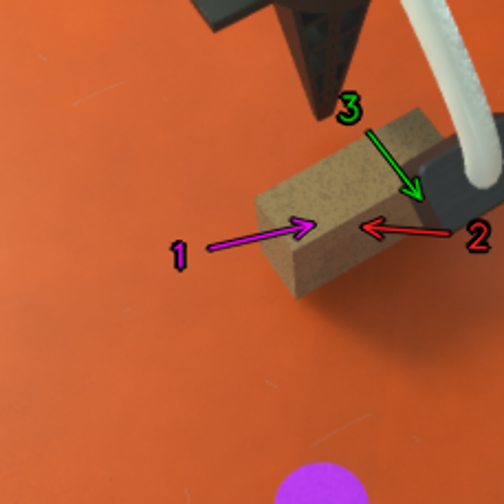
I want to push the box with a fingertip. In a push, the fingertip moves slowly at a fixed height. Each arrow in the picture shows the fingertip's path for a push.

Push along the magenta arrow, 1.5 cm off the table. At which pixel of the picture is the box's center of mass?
(356, 205)

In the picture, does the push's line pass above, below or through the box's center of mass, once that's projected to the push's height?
Through it

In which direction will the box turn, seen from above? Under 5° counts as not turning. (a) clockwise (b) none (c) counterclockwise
b
